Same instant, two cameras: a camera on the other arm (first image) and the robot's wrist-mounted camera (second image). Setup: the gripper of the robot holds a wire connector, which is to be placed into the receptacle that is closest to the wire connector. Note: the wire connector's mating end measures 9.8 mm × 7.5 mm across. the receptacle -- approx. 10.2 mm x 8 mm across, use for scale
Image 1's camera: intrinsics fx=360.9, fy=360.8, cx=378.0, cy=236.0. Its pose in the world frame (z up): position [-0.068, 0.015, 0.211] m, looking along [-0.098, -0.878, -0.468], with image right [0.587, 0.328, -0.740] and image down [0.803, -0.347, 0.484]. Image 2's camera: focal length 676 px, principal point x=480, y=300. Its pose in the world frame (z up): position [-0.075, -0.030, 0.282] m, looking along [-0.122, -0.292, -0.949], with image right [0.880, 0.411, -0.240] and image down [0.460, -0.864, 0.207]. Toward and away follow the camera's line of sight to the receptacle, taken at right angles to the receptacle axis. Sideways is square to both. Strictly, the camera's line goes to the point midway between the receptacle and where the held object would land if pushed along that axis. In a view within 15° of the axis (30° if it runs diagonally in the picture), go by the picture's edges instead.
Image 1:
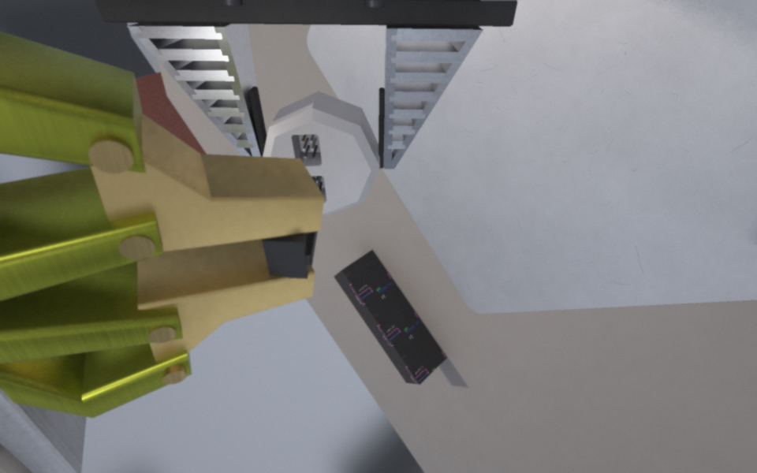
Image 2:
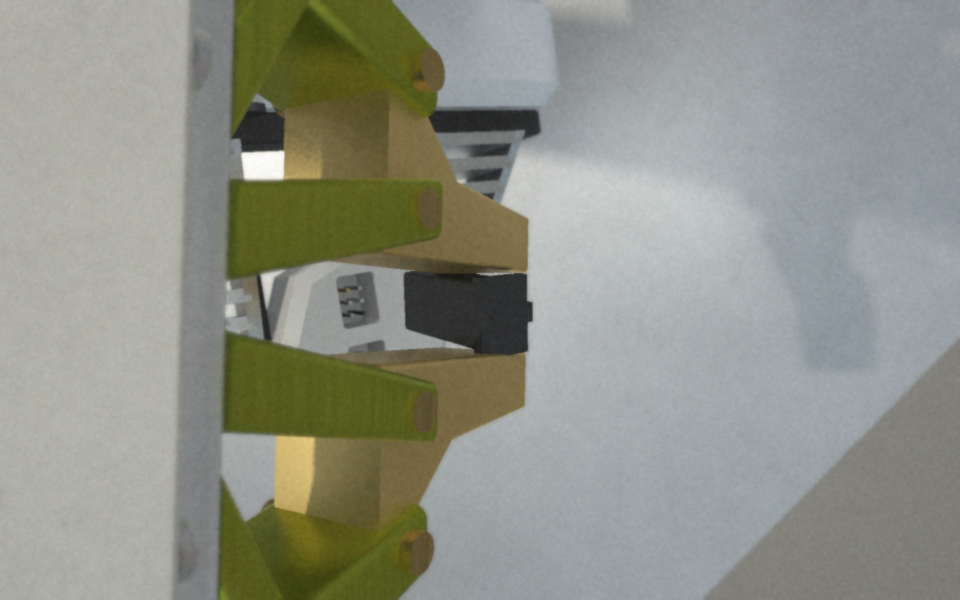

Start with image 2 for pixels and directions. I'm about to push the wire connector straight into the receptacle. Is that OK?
No. Swing the wire connector's back end 5° toward the top of the picture, pivoting on its tip. Turn it 5° anticlockwise, as seen from its back end. Shift the wire connector 0.6 mm toward the bottom of the picture and 2.2 mm toward the viewer. Then slide it straight in.

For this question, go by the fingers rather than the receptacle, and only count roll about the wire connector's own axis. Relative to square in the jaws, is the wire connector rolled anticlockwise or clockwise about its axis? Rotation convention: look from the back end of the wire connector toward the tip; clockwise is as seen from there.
Anticlockwise
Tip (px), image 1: x=302, y=190
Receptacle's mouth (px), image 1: x=307, y=150
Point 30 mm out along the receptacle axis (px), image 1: x=287, y=209
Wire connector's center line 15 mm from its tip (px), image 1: x=292, y=232
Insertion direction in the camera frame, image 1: [0.00, -0.64, 0.77]
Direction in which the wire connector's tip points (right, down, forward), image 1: [-0.01, -0.70, 0.71]
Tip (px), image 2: x=423, y=298
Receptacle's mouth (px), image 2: x=358, y=299
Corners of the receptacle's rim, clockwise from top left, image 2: x=335, y=277, x=373, y=270, x=381, y=321, x=344, y=329
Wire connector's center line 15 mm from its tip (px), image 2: x=472, y=309
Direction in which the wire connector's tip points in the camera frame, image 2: [-0.56, -0.10, 0.82]
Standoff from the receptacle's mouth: 22.3 mm
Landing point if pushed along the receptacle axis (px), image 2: x=369, y=297
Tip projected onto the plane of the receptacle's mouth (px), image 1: x=314, y=150

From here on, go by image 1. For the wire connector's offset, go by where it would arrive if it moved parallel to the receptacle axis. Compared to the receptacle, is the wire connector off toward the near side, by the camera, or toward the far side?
Toward the near side, 1.0 mm.

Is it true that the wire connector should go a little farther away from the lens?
Yes
